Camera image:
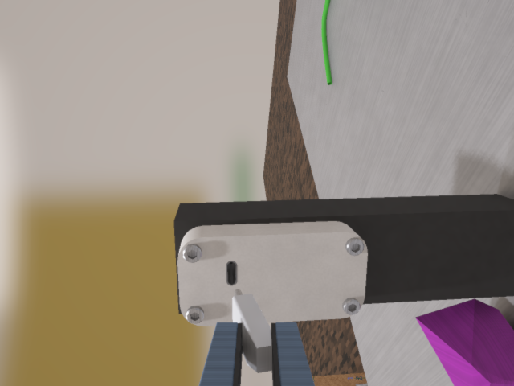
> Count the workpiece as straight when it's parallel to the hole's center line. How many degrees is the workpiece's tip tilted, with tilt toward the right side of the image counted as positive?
-10°
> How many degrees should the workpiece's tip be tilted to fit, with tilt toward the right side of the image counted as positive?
10°
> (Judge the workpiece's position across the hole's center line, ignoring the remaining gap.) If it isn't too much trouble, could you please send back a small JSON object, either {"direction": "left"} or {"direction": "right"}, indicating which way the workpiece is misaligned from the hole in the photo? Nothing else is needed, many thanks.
{"direction": "right"}
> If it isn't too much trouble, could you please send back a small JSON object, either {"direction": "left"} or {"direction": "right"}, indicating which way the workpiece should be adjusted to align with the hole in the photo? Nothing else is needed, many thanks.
{"direction": "left"}
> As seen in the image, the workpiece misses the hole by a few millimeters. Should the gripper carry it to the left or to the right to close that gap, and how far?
To the left, 1 mm
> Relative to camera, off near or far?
Far
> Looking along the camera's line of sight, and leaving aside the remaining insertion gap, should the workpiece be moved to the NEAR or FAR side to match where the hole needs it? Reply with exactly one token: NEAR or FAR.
NEAR
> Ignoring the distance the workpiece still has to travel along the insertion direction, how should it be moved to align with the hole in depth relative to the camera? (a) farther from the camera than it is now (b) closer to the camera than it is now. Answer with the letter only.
b
